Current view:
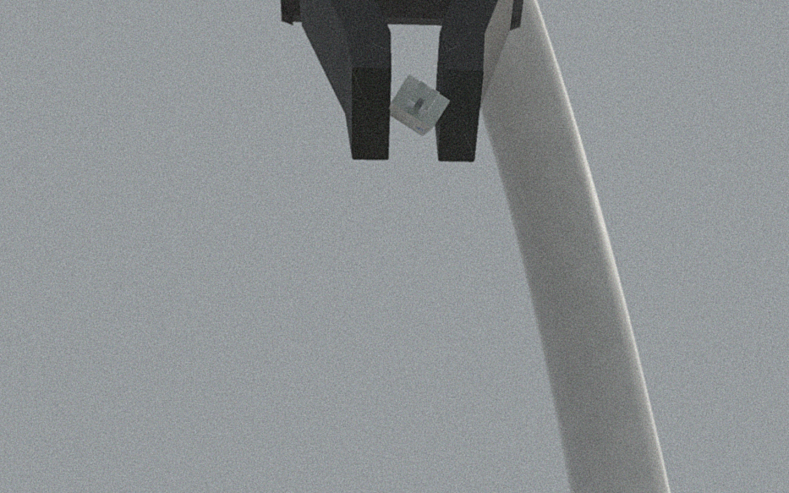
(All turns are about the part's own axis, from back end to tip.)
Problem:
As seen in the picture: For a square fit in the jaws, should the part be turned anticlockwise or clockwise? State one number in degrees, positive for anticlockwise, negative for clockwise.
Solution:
+31
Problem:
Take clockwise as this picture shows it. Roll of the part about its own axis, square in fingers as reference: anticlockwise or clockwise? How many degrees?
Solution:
clockwise, 31°
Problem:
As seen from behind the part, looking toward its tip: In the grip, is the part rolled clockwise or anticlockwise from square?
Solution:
anticlockwise
